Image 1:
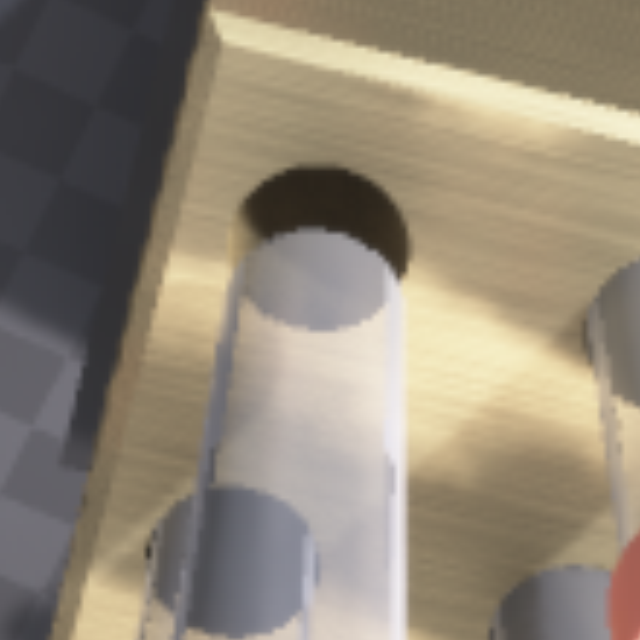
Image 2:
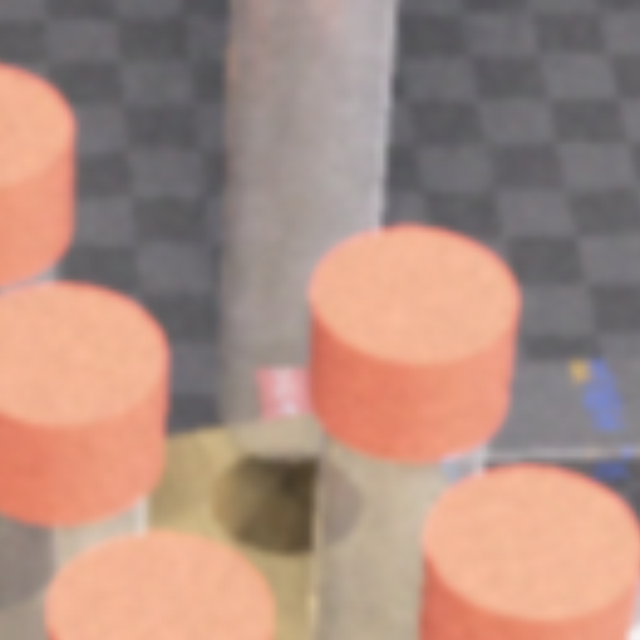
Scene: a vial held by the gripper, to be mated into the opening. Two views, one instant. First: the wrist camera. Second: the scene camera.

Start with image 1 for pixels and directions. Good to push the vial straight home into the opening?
Yes. It's lined up and straight, so slide it straight in.
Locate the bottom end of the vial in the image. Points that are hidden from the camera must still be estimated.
[313, 308]
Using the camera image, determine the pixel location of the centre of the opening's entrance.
[318, 249]
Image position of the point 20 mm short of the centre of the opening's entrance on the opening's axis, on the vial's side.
[309, 363]
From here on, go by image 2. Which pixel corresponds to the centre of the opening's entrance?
[285, 501]
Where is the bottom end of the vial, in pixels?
[291, 416]
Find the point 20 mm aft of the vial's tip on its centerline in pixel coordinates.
[300, 250]
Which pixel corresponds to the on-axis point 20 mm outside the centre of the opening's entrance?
[294, 343]
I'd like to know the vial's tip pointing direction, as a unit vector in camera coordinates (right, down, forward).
[-0.07, 0.69, 0.72]
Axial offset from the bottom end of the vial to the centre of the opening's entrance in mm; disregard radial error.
11.0 mm
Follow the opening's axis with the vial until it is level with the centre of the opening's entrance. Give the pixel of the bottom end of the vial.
[286, 501]
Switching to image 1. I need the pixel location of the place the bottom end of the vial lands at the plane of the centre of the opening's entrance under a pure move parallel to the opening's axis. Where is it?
[318, 247]
